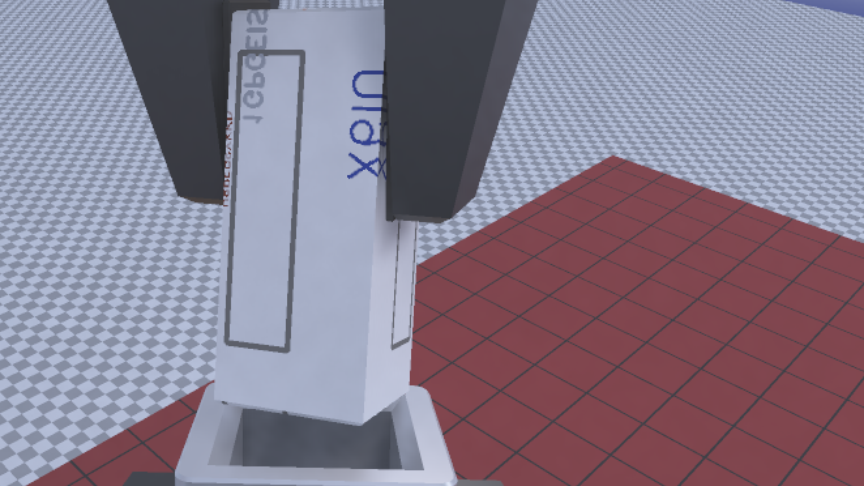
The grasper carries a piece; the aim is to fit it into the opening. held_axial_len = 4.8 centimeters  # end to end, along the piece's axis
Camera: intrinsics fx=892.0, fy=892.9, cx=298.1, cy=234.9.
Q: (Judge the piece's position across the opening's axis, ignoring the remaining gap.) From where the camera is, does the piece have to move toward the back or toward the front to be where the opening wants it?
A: front

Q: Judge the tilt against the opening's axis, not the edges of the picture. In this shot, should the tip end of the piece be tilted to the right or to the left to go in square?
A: It should be tilted to the right.

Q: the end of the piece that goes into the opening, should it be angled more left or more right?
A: right

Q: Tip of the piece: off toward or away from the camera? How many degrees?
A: Toward, 7°

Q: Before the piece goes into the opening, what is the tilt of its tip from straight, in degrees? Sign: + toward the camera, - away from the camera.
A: +7°
